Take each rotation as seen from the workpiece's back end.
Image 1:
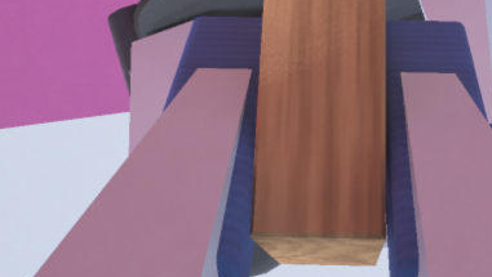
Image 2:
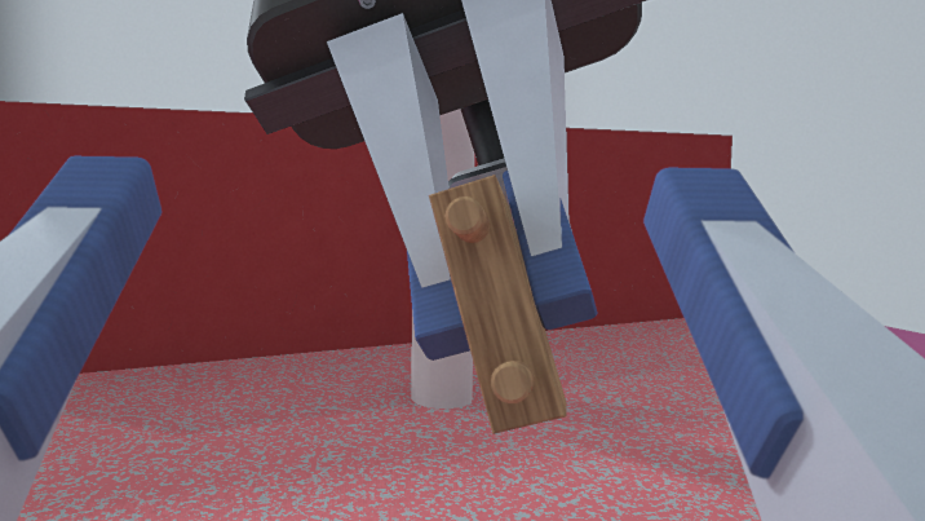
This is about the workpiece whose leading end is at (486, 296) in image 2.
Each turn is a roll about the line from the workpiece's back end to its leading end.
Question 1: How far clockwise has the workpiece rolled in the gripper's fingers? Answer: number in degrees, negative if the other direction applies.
0
